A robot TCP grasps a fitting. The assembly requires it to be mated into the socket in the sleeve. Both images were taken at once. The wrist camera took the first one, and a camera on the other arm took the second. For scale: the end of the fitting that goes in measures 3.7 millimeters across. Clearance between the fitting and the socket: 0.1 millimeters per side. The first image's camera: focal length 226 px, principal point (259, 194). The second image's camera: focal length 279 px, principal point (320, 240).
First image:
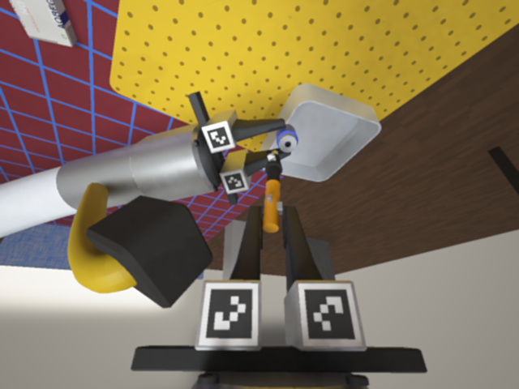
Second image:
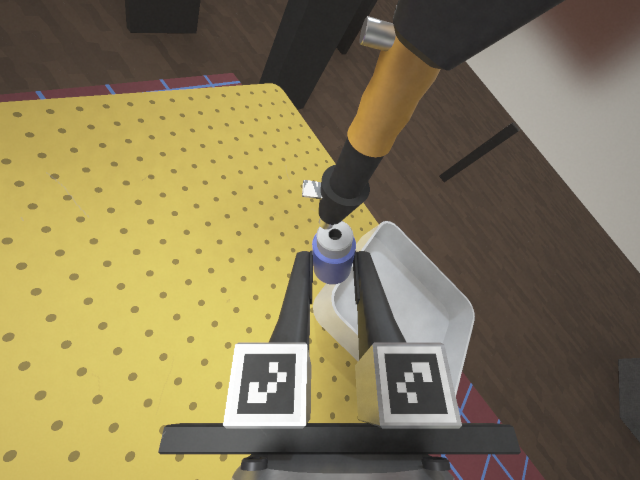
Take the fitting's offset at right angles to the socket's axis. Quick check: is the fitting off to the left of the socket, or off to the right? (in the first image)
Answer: It's off to the left.
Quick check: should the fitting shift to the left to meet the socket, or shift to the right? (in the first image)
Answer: It should shift to the right.
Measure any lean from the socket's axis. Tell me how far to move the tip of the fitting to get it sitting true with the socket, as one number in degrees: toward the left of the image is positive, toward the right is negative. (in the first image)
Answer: 4°
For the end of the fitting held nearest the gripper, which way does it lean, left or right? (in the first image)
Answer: left
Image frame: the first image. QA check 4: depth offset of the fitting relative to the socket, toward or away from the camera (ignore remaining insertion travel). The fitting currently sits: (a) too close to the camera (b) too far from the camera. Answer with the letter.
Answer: a
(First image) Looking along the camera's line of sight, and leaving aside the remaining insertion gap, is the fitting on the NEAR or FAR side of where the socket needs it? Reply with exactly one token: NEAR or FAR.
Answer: NEAR
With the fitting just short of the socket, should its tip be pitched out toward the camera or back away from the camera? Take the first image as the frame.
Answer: Back away from the camera
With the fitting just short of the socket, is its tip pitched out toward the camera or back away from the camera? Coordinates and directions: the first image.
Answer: Out toward the camera
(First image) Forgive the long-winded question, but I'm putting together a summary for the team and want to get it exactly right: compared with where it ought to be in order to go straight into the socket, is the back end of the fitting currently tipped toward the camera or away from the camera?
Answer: Away
